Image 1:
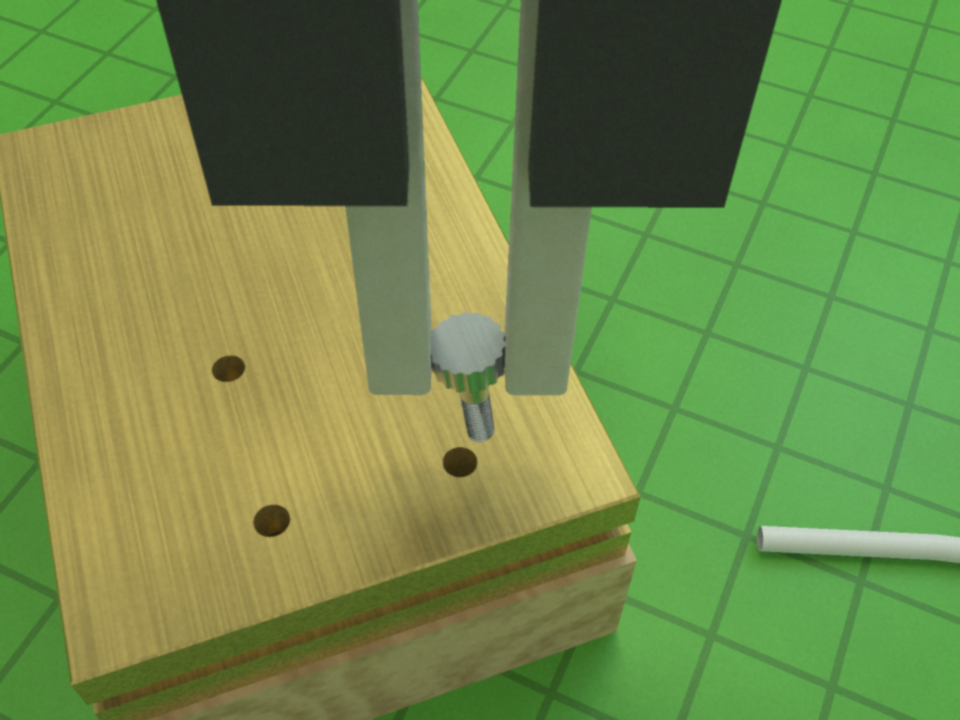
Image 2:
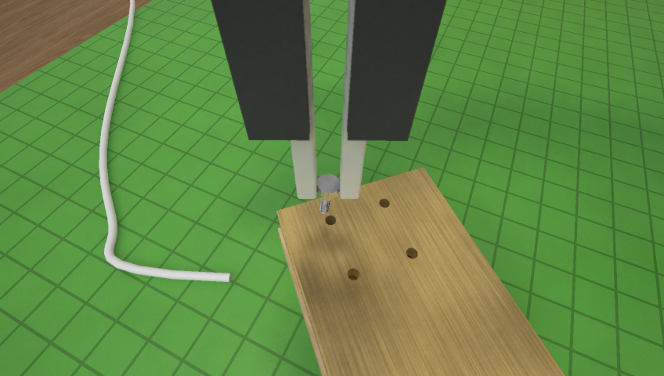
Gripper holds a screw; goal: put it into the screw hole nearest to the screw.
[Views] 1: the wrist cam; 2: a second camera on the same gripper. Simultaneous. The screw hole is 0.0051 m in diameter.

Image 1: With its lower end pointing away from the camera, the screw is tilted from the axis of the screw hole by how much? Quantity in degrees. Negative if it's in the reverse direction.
+0.1

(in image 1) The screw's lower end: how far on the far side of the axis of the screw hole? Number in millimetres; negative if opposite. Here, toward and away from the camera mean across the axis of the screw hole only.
0

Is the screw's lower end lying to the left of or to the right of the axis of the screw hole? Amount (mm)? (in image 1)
3 mm right

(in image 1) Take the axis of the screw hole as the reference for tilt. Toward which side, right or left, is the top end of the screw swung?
left
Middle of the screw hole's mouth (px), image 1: (460, 462)
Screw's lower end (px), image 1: (480, 430)
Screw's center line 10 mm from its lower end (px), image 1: (473, 388)
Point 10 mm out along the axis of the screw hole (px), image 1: (459, 423)
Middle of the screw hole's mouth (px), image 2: (330, 220)
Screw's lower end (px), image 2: (324, 209)
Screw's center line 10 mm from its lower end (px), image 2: (326, 197)
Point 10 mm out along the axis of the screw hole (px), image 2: (330, 208)
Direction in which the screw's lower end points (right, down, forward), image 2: [-0.11, 0.58, 0.81]
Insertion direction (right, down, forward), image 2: [-0.01, 0.58, 0.81]
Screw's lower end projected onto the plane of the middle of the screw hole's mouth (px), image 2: (324, 219)
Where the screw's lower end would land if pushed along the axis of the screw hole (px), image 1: (480, 463)

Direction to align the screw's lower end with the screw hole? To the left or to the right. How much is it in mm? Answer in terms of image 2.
3 mm right

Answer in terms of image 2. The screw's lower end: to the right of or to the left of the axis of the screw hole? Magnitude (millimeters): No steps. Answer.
3 mm left

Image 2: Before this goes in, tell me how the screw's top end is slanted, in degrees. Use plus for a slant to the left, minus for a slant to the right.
-5.7°

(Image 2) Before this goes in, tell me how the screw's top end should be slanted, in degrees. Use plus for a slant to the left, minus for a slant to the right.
+5.7°
